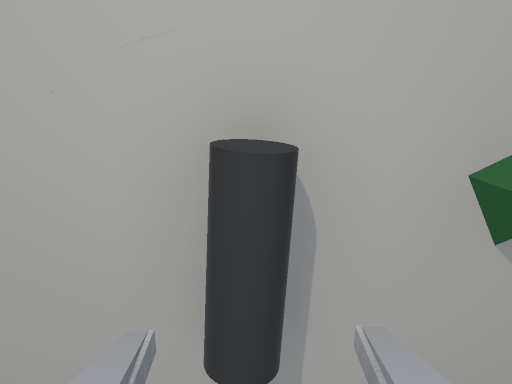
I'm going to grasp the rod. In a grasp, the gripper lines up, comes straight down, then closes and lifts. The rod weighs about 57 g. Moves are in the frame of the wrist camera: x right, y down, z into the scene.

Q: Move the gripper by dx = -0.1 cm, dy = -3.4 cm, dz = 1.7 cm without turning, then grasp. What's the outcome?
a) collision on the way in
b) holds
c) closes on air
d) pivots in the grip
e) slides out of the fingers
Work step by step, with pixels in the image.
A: Open fingertips: (165, 210) and (336, 207)
Their height above the table: 3.3 cm
Way in: clear.
Between the pads: nothing. They close 0.3 cm short of it.
Answer: c
